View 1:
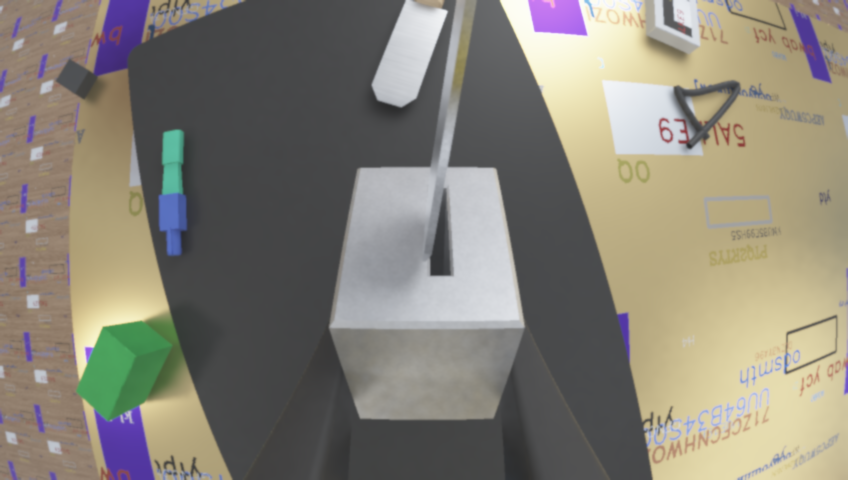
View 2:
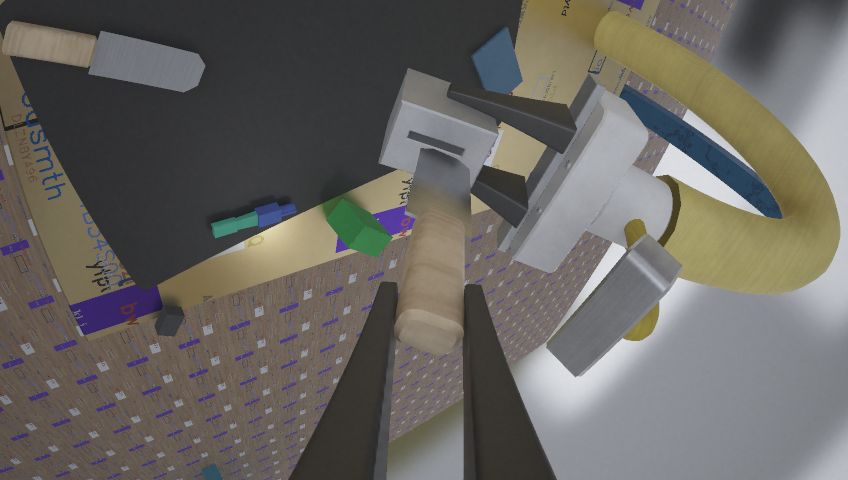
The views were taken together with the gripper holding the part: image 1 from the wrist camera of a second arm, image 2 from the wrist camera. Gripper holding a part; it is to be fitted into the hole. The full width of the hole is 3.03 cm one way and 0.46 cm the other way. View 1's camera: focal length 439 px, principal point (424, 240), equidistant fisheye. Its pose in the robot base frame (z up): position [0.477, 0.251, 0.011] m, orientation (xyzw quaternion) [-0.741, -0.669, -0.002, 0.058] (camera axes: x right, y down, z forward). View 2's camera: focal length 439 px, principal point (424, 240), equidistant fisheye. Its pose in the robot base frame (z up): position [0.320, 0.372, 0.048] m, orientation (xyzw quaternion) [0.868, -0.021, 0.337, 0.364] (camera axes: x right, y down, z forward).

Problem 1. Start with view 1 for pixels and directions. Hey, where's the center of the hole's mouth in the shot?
(439, 225)

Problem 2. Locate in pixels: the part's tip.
(425, 240)

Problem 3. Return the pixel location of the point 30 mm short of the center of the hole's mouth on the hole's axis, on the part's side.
(441, 115)

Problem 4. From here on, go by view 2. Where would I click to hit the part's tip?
(445, 154)

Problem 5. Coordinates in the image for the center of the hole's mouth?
(436, 143)

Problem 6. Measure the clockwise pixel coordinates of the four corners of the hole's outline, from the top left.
(409, 131), (464, 149), (461, 156), (406, 138)

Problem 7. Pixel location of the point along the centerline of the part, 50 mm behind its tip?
(441, 197)

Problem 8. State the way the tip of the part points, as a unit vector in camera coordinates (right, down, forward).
[0.08, -0.53, 0.84]

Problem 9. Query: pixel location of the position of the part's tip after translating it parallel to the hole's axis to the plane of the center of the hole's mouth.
(445, 152)

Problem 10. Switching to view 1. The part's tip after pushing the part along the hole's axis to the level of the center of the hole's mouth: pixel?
(425, 245)

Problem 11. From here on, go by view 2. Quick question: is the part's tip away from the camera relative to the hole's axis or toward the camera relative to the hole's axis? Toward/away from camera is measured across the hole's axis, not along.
Away

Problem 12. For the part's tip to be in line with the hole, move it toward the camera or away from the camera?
Toward

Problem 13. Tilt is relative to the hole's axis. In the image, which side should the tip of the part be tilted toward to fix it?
Left

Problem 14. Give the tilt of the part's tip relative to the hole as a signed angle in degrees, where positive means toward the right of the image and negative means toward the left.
+2°

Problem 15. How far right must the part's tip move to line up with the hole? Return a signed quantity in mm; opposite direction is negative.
-4.8

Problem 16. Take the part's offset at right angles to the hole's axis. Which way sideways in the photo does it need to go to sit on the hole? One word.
left

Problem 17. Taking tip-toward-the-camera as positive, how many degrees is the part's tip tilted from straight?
-9 degrees

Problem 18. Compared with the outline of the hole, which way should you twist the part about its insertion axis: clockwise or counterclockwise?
Twist it counterclockwise.

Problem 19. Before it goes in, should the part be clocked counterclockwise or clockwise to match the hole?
counterclockwise

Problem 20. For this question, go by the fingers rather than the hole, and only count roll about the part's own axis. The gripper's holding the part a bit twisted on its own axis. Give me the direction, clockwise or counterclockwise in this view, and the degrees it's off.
Clockwise, 22°

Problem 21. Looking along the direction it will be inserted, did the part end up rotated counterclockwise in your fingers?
No

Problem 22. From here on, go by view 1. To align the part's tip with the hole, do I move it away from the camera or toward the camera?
Away

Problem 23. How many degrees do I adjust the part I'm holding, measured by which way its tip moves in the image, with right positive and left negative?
7°

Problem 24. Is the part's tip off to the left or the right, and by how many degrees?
The left, 7°
